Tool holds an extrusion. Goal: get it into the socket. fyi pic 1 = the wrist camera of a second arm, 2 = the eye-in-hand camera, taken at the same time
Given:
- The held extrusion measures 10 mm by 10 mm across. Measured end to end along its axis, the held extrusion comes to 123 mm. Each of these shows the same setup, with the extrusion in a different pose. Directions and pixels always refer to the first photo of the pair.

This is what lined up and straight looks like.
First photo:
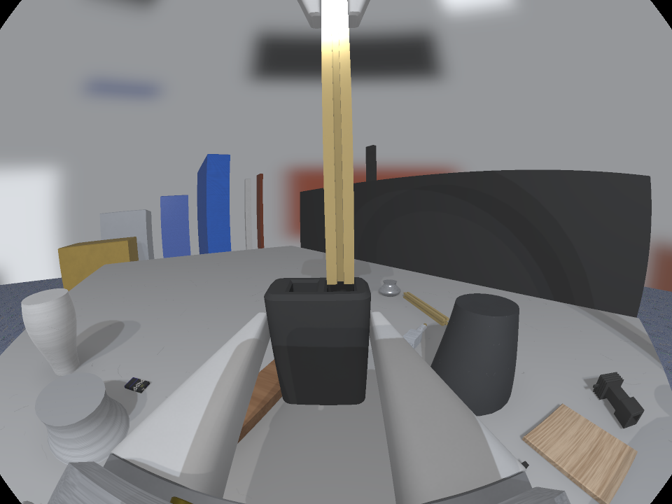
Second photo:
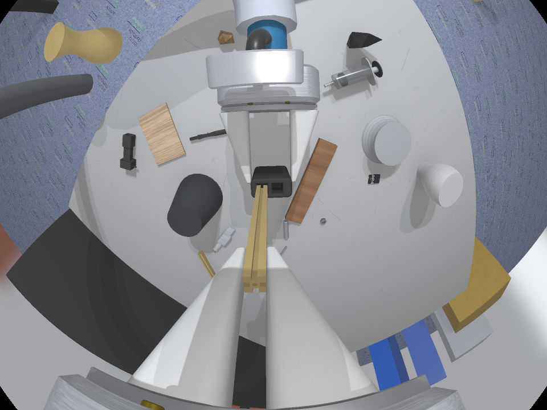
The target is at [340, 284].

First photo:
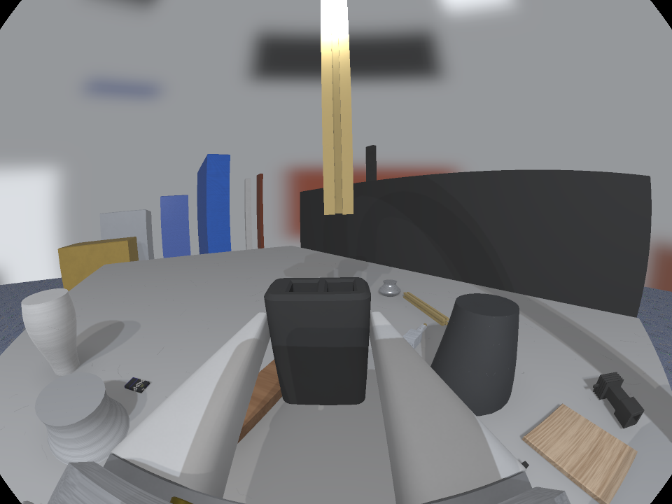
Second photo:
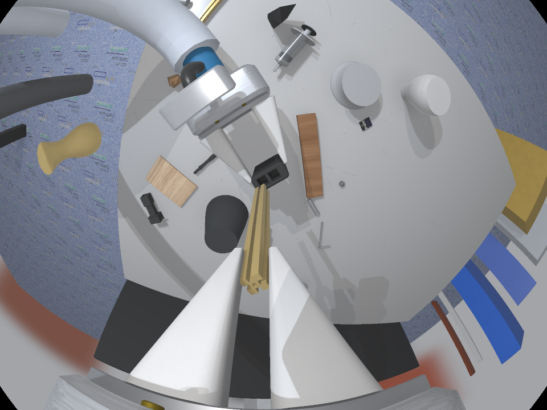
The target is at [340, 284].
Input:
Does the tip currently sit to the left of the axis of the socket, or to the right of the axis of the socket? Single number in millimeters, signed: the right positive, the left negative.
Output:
-0.1

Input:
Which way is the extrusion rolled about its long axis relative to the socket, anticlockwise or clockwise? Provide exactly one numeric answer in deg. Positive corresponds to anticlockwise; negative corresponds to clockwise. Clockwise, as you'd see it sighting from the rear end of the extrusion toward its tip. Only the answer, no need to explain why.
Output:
0
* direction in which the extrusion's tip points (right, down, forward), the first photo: [0.02, 0.96, 0.27]
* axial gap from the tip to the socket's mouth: 28.0 mm

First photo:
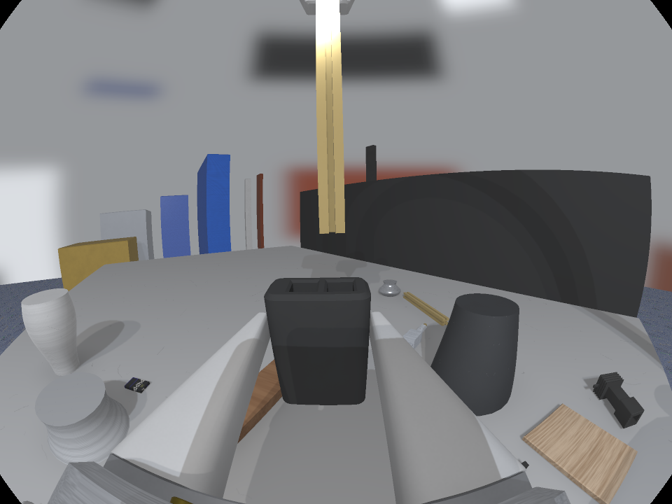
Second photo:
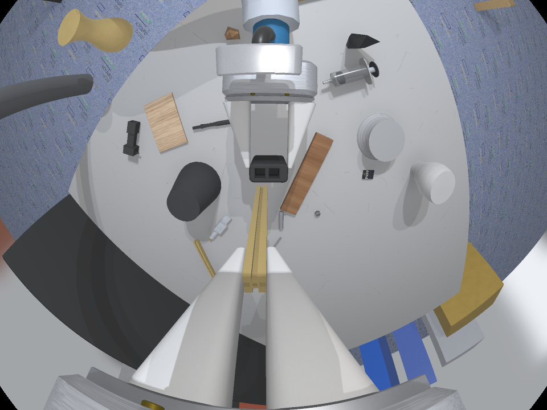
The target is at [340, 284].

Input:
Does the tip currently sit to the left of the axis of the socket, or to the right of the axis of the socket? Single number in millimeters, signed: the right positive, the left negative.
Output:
-2.9

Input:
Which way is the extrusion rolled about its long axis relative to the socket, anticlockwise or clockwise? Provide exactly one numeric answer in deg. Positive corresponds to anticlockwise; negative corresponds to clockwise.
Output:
3
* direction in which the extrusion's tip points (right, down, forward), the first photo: [0.02, 0.96, 0.27]
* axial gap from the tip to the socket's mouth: 19.2 mm

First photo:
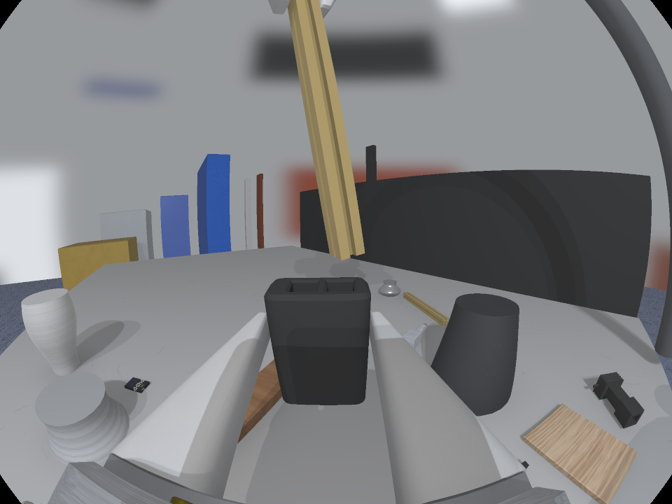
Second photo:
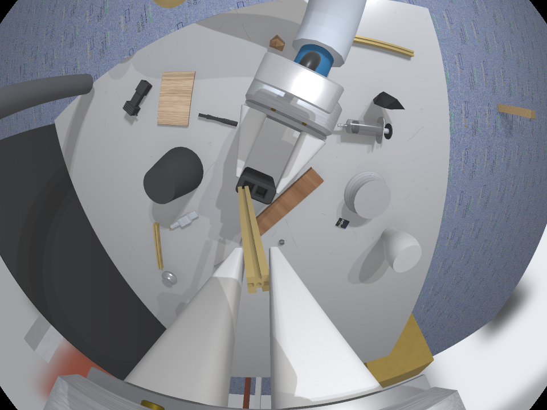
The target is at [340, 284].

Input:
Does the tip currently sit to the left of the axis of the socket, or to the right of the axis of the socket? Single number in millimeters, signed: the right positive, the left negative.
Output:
2.7

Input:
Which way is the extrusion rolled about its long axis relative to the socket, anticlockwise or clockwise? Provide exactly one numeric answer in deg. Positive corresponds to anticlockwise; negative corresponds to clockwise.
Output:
26
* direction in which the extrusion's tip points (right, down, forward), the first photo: [0.16, 0.95, 0.27]
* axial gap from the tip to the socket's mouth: 11.9 mm

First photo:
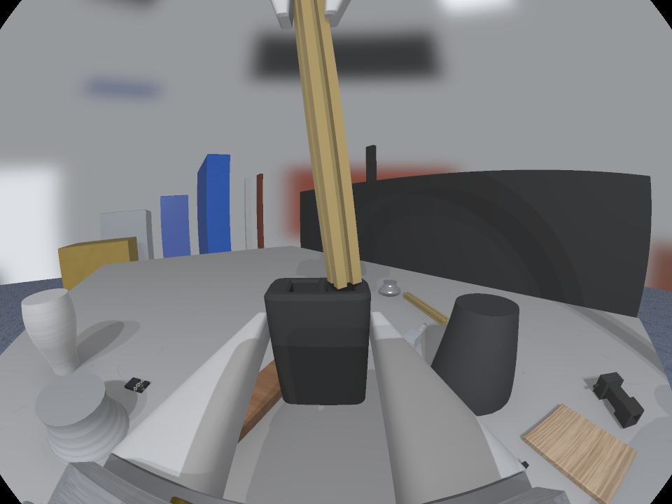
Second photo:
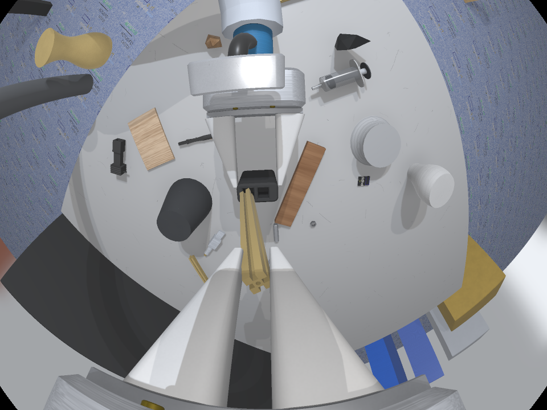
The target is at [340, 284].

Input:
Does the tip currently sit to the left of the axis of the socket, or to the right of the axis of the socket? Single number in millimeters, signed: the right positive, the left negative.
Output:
1.6

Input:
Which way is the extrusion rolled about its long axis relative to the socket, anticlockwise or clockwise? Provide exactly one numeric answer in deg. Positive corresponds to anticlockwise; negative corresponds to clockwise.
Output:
25
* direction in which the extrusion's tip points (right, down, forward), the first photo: [0.12, 0.95, 0.29]
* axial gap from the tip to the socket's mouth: 1.6 mm

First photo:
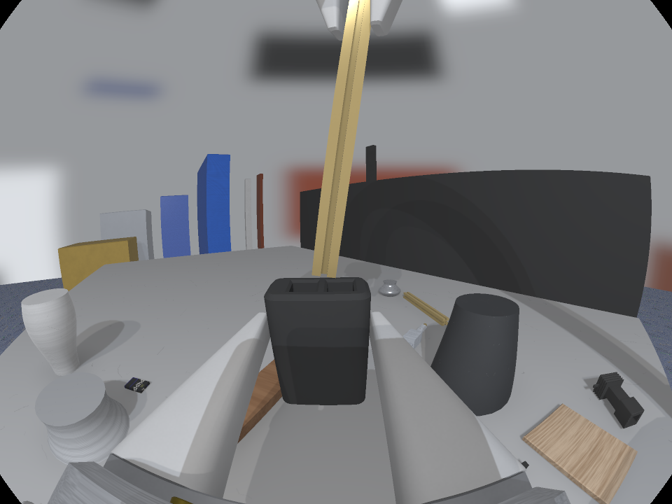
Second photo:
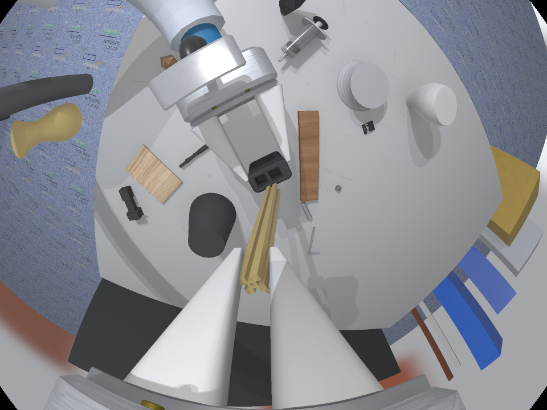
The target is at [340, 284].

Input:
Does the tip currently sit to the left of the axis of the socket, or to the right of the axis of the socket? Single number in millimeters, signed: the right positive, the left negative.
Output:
-6.5

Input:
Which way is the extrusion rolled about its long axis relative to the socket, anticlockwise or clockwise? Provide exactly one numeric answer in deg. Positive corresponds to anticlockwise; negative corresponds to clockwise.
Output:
0
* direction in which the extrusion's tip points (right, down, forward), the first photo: [-0.13, 0.93, 0.33]
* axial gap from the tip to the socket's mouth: 1.2 mm
